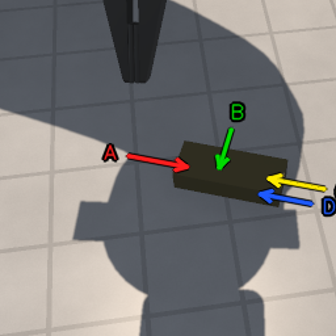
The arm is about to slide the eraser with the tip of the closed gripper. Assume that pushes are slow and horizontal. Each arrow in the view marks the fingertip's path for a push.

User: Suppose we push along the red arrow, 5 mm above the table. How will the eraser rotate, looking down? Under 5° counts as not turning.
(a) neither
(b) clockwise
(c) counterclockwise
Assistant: a
